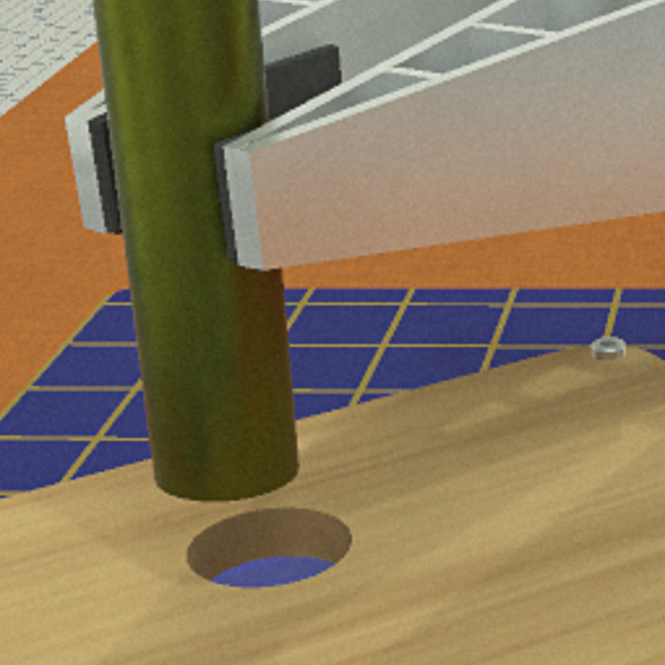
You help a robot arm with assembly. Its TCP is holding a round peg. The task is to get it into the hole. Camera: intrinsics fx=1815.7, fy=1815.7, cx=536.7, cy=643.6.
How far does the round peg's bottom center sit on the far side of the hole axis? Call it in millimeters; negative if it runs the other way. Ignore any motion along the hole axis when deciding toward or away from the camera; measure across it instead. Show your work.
Bottom at (227, 471), hole at (269, 546)
Gap along the axis ≈ 13.0 mm
Pushed straight in, it lands at (241, 562)
Its miss has a component of 12.3 px to the near side
Scale that way ≈ 3.65 px/mm
Offset = 12.3 / 3.65 = 3.4 mm
=> -3.4
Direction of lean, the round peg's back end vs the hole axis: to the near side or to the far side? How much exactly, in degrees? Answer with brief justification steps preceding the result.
If it were straight, the round peg would be seen about 65° from end-on
It's seen about 67° from end-on
Its back end leans 67 - 65 = 2° to the far side, so its bottom points to the near side
=> 2 degrees to the far side
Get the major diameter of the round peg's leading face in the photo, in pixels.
145
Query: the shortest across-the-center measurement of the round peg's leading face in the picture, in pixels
57
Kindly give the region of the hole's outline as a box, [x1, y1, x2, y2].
[186, 507, 351, 587]
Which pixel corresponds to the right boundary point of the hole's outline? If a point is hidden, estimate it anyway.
(351, 534)
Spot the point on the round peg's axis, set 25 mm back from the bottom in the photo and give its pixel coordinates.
(206, 276)
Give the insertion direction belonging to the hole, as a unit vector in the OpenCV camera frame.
[0.05, 0.85, 0.53]
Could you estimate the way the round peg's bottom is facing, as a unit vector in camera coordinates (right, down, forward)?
[0.02, 0.87, 0.49]
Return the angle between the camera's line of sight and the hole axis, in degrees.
62
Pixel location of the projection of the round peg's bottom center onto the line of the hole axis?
(256, 456)
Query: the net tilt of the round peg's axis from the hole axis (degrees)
3
